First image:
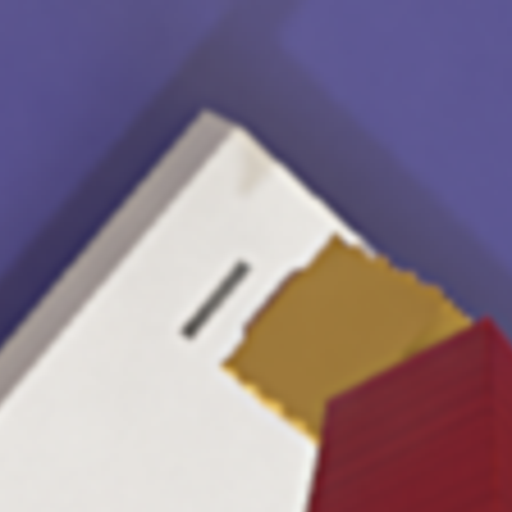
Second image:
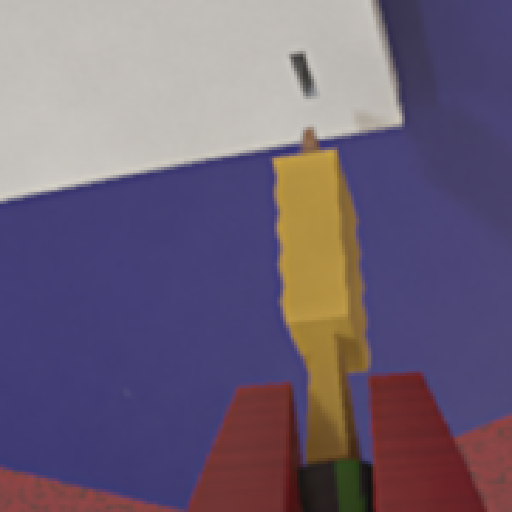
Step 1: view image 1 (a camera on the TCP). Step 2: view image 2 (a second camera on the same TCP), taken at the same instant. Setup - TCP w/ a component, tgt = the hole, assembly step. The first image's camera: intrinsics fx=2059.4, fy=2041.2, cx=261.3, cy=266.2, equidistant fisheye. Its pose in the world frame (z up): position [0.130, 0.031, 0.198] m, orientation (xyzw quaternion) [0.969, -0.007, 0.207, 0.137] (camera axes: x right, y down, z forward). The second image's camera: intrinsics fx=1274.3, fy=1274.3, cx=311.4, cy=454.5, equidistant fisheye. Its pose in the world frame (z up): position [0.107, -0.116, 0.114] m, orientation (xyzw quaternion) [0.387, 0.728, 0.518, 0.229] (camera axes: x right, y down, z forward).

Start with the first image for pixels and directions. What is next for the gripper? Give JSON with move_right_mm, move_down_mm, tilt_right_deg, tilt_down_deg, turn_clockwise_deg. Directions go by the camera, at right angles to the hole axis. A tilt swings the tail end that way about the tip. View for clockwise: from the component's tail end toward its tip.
{"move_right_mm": -2.2, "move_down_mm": 2.3, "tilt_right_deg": -1, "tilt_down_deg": 0, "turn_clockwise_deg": -1}
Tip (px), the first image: (270, 300)
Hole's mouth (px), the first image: (215, 300)
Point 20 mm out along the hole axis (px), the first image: (296, 357)
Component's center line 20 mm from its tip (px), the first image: (361, 360)
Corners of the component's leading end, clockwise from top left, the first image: (290, 269), (298, 276), (250, 332), (242, 325)
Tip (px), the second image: (313, 143)
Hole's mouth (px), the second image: (304, 75)
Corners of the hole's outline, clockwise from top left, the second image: (288, 54), (303, 51), (319, 96), (304, 99)
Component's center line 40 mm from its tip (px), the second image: (334, 427)
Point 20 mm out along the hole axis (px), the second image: (314, 201)
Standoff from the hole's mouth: 9.0 mm
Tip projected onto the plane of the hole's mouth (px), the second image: (309, 89)
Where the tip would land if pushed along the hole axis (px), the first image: (235, 277)
